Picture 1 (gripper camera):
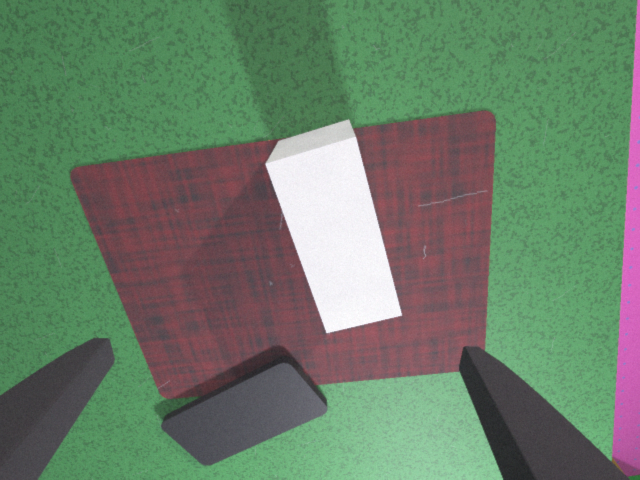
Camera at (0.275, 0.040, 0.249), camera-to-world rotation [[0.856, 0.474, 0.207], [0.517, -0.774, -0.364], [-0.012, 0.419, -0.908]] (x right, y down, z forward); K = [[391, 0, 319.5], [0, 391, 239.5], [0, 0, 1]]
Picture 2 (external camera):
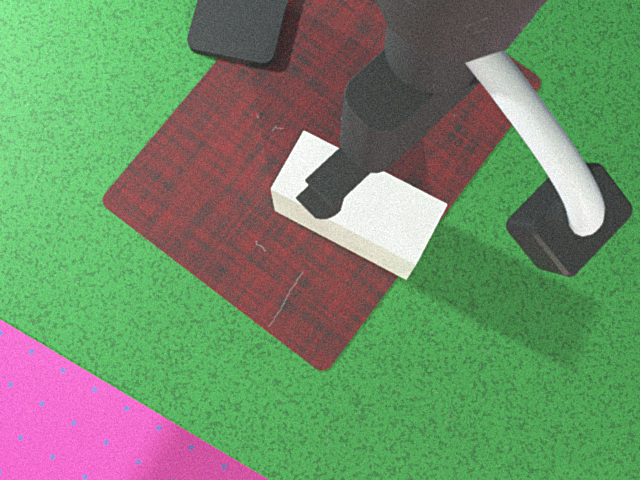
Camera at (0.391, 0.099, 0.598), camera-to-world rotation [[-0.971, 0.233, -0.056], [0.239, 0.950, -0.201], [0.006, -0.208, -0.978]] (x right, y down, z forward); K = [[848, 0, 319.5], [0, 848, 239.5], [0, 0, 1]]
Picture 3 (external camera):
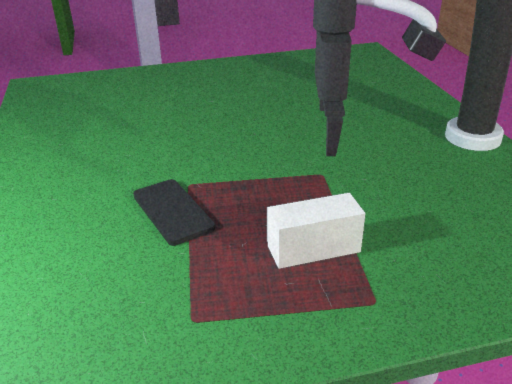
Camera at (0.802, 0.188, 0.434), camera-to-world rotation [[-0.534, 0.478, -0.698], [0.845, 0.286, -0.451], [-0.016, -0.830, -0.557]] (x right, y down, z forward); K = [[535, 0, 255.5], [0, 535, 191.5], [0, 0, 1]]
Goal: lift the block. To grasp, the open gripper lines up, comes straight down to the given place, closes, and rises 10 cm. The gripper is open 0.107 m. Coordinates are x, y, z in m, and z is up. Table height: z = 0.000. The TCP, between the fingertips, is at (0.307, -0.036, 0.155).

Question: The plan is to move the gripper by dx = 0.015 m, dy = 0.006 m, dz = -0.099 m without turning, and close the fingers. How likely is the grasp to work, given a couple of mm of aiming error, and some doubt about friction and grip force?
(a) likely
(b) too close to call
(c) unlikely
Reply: a
